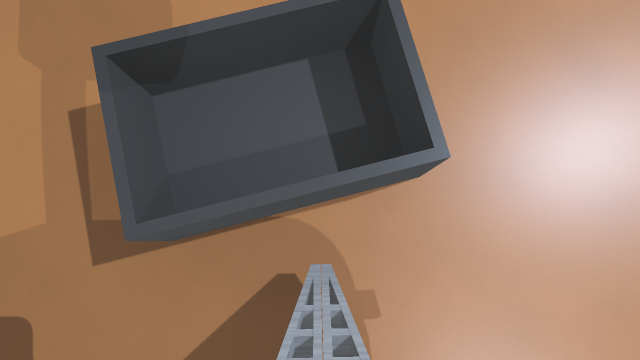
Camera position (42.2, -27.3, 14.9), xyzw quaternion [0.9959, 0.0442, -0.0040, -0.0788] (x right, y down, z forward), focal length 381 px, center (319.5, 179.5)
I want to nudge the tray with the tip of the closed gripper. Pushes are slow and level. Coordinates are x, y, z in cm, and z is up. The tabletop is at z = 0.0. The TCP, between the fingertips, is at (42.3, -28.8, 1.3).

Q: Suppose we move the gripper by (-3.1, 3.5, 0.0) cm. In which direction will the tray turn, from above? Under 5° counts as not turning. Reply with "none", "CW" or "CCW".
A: CW
